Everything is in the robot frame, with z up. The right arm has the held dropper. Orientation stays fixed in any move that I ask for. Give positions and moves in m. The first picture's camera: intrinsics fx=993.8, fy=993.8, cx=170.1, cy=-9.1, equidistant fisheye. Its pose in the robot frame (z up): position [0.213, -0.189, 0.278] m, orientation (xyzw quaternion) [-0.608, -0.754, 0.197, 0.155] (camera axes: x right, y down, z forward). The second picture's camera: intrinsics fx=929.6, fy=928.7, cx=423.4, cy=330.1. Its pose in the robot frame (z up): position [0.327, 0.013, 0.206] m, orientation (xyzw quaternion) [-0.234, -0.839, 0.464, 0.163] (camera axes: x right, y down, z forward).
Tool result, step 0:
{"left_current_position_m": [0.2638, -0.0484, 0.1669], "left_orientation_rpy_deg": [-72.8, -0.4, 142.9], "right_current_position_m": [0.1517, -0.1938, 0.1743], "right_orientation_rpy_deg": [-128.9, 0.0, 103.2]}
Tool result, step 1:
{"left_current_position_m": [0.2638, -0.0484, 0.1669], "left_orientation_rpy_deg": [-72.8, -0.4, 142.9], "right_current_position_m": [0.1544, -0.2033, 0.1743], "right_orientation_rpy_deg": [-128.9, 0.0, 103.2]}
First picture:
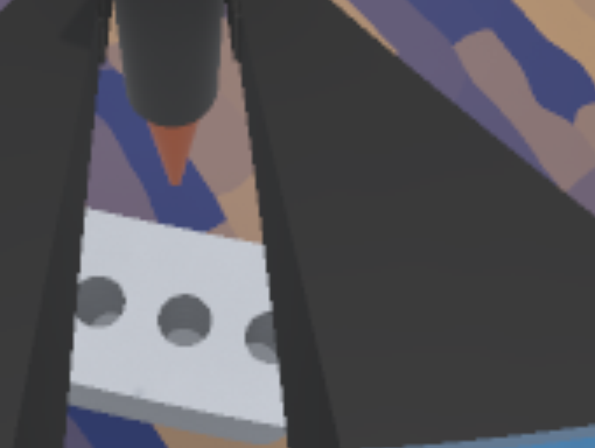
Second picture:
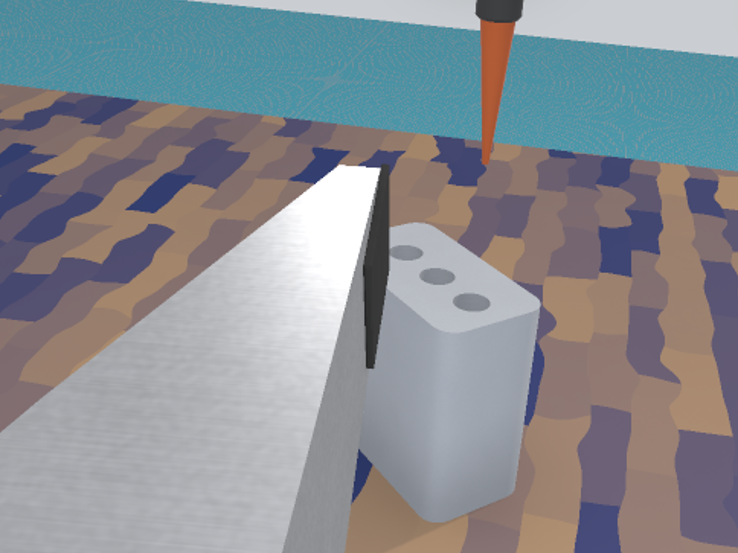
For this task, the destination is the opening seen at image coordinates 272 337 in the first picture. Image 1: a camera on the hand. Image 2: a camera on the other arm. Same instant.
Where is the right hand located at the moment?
[0.1544, -0.2033, 0.1743]
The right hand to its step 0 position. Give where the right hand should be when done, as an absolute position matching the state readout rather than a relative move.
[0.1517, -0.1938, 0.1743]
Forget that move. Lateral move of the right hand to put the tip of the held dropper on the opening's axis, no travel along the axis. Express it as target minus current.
[0.0196, 0.0247, 0.0000]
